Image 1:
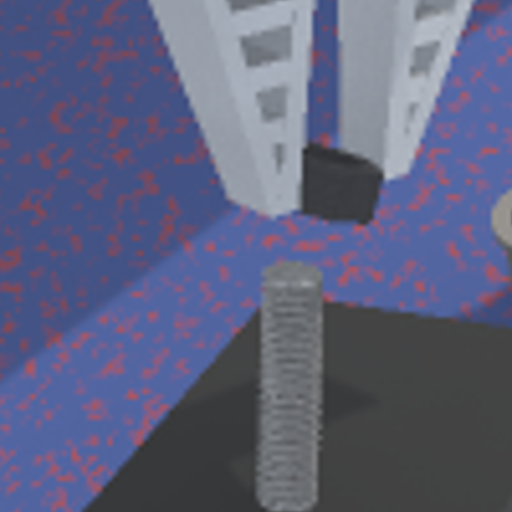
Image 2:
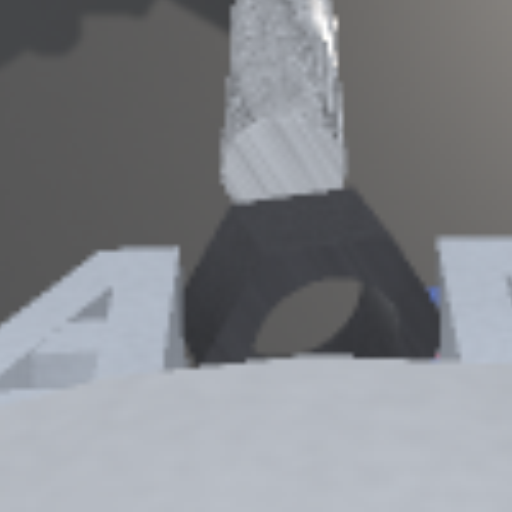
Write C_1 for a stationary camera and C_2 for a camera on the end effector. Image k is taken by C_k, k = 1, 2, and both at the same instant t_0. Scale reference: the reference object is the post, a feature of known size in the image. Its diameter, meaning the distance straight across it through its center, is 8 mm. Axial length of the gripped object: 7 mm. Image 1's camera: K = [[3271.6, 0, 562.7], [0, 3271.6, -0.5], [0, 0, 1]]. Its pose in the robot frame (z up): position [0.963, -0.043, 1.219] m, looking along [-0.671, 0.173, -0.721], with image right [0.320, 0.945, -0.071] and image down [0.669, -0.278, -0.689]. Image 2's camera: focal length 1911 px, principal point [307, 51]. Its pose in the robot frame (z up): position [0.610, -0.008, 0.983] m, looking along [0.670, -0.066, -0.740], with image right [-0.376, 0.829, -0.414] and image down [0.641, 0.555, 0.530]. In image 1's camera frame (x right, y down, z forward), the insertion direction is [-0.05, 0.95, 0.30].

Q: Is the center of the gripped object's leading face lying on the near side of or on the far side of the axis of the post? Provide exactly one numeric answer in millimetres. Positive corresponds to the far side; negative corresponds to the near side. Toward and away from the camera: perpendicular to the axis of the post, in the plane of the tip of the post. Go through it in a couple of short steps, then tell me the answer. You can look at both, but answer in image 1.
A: Image 1: leading end at [315, 207], post at [293, 272]
Image 2: leading end at [291, 291], post at [283, 172]
Let g be the gap along the axis, d the offset away from image 1's camera, and s the offset to the right in image 1
s ≈ 2.6 mm
In image 1 it looks 8.1 mm out along the axis: 0.92 g + 0.38 d = 8.1
In image 2 it looks 7.0 mm out along the axis: 0.4 g - 0.68 d + 0.62 s = 7.0
Solving: g = 9.7 mm, d = -2.2 mm
Answer: -2.2
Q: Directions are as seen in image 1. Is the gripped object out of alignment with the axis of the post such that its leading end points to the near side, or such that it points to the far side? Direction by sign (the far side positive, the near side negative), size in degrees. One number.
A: -10
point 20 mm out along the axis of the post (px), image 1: [297, 124]
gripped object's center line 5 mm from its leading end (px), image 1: [326, 169]
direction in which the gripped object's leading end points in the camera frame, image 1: [-0.27, 0.96, 0.11]
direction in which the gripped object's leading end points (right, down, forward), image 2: [-0.30, -0.36, 0.89]
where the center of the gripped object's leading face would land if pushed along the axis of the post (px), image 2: [291, 221]
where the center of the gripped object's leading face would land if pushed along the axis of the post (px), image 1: [313, 279]
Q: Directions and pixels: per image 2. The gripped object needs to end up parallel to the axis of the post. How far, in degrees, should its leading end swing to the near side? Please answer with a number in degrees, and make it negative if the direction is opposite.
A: -2
